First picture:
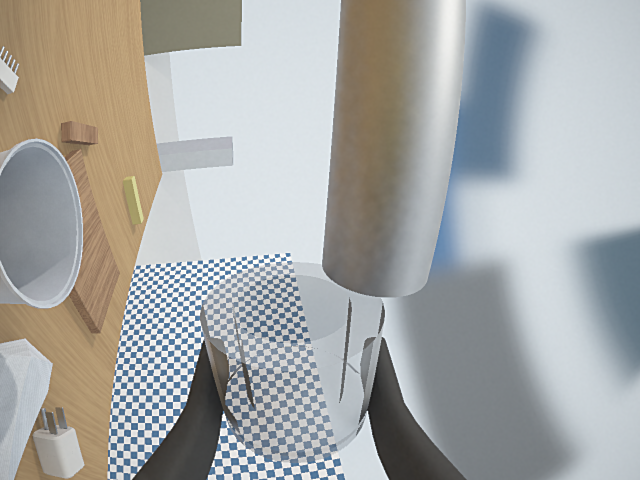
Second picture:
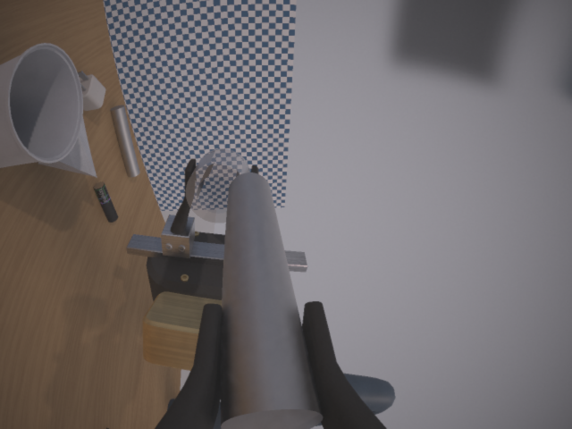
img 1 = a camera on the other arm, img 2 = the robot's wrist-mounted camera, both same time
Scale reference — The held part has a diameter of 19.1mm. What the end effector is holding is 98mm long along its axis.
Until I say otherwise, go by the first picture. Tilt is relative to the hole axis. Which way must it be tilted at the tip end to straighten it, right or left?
right

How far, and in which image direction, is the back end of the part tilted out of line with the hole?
3° to the right

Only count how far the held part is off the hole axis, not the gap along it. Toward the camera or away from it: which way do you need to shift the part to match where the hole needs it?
Toward

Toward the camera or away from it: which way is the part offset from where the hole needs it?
Away

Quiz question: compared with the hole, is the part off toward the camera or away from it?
Away from it

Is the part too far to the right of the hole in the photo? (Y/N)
Y

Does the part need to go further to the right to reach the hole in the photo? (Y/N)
N

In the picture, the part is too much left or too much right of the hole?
Too much right
